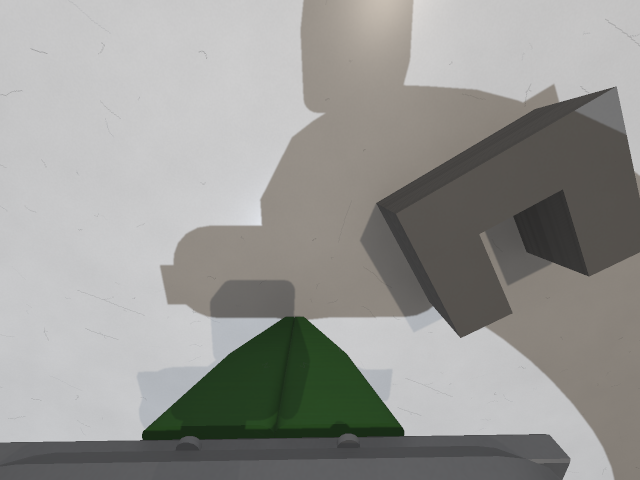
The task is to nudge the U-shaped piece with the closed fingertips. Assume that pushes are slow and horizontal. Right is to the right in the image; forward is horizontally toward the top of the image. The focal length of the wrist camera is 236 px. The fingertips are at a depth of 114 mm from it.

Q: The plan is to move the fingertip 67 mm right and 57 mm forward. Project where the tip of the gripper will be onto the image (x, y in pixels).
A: [452, 205]

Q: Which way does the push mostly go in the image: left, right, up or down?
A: right

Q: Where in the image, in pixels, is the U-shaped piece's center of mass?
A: [494, 215]

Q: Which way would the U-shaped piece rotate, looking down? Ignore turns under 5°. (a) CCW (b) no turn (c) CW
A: c
